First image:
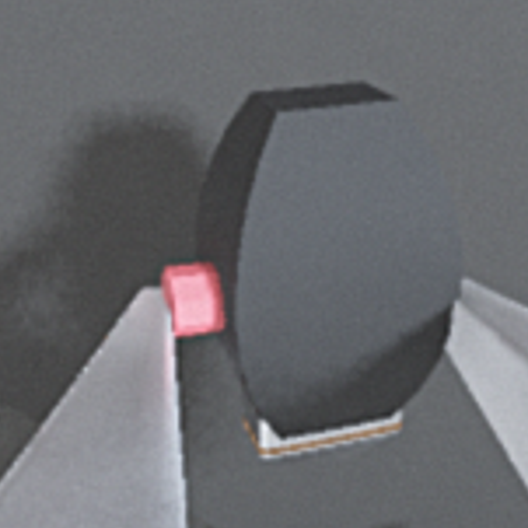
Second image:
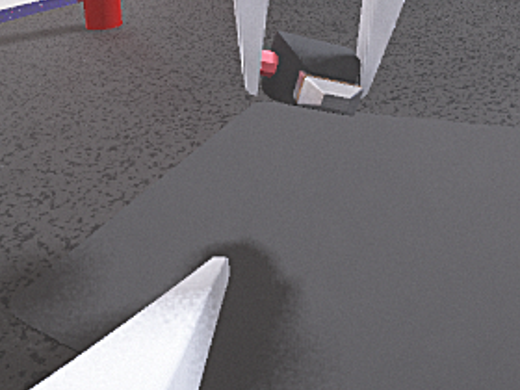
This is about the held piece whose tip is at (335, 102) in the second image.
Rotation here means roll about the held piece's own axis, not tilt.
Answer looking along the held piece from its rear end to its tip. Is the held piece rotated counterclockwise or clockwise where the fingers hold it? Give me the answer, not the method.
Counterclockwise

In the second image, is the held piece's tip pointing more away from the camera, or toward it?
Toward
